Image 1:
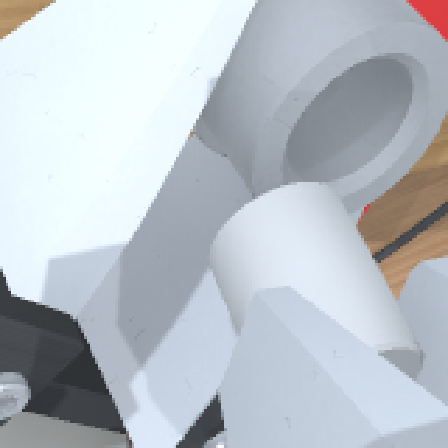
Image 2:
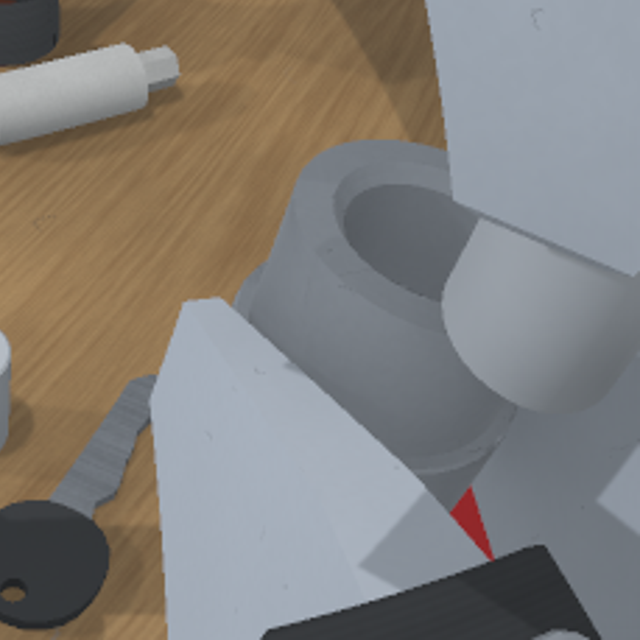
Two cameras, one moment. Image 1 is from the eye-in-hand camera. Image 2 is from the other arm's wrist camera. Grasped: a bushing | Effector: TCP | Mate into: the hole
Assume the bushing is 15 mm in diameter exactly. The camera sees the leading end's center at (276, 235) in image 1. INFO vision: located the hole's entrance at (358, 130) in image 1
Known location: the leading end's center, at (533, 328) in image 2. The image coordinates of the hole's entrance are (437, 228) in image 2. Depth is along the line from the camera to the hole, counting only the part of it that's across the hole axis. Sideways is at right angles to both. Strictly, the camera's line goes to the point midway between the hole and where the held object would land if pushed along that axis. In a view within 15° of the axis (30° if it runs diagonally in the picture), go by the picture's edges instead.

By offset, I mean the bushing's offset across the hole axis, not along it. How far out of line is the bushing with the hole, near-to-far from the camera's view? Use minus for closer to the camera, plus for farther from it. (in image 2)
-8.1 mm
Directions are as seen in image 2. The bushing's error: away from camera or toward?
Toward the camera.
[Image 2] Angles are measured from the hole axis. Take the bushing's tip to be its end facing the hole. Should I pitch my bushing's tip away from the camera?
No.
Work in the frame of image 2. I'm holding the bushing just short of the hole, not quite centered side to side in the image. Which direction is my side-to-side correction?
Leftward.
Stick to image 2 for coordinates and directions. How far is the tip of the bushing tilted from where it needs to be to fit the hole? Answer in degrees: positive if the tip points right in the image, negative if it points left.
-3°
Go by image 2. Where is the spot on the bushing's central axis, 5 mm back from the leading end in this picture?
(565, 276)
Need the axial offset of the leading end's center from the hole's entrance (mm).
1.5
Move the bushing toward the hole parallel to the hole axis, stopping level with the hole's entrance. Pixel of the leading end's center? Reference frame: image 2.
(524, 343)
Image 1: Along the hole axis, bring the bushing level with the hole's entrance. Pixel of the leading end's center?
(269, 225)
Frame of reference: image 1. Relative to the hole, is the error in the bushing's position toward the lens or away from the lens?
Away from the lens
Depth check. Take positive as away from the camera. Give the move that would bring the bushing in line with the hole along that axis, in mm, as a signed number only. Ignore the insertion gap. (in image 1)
-3.1
